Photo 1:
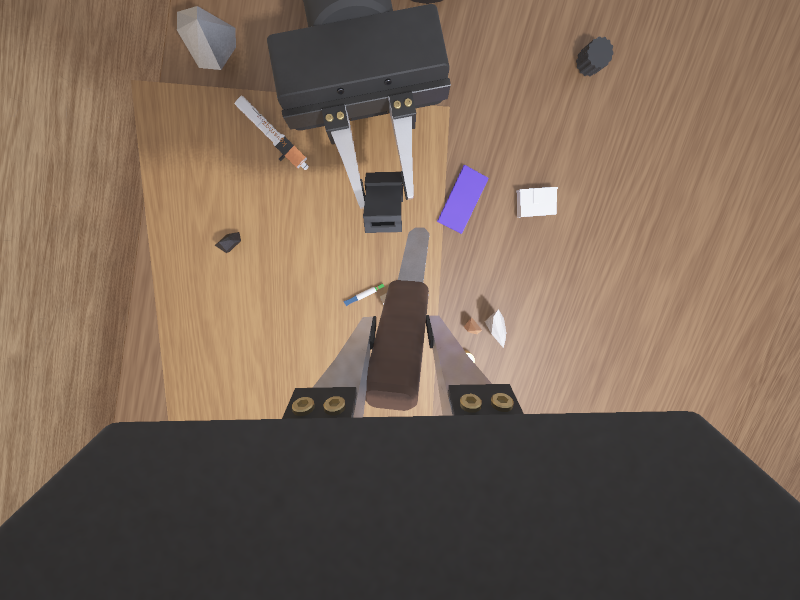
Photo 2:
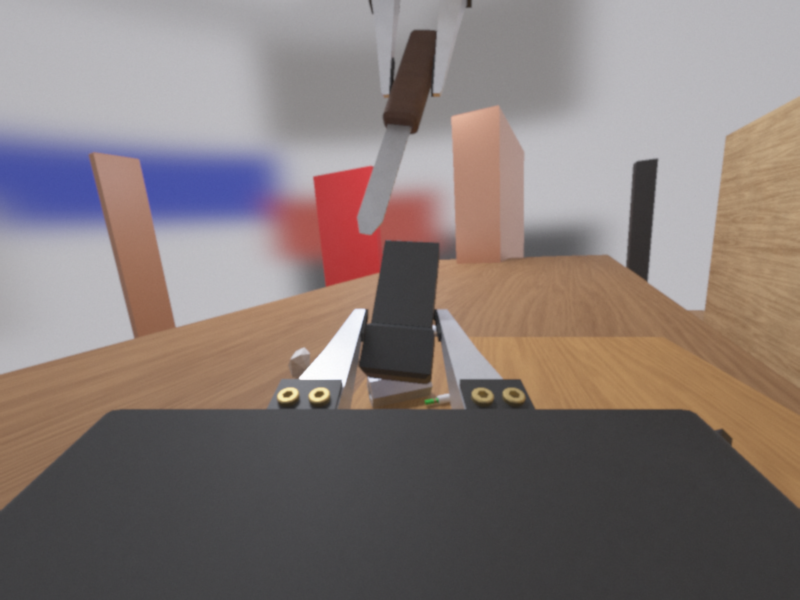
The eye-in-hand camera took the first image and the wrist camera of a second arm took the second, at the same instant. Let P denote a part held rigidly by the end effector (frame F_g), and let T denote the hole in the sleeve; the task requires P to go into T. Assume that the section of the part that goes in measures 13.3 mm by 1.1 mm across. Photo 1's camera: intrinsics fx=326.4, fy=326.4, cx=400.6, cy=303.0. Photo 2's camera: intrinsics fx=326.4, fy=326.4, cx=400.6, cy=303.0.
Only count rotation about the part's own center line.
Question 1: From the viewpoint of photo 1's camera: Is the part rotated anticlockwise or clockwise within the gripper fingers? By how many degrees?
0°
